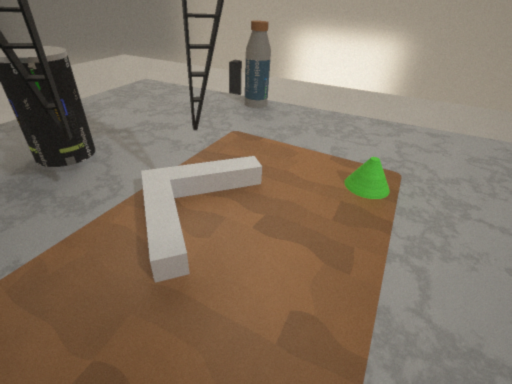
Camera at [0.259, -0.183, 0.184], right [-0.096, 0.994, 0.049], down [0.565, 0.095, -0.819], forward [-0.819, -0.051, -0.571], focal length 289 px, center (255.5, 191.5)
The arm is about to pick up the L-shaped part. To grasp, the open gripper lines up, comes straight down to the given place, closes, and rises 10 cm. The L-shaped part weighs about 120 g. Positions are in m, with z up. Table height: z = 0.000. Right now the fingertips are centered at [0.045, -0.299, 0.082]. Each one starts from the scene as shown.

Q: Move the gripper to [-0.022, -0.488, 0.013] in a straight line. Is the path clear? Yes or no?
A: No

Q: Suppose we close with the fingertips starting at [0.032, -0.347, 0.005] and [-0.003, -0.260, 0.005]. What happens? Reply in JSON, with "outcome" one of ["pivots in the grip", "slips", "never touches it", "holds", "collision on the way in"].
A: {"outcome": "collision on the way in"}

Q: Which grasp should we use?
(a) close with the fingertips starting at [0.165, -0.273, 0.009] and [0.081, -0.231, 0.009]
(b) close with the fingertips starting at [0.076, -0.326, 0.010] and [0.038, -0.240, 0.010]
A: (b)

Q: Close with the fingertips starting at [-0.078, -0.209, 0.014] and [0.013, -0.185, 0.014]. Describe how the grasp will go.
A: A finger catches its edge, and pushes it aside.

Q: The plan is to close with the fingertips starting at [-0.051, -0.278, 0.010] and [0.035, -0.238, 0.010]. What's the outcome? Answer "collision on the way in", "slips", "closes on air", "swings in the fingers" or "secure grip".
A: secure grip

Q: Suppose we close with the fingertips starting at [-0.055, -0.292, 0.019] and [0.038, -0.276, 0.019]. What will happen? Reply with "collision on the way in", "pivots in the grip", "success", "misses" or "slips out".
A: collision on the way in

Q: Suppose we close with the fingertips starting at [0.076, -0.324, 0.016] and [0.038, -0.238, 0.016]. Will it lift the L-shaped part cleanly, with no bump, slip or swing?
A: Yes
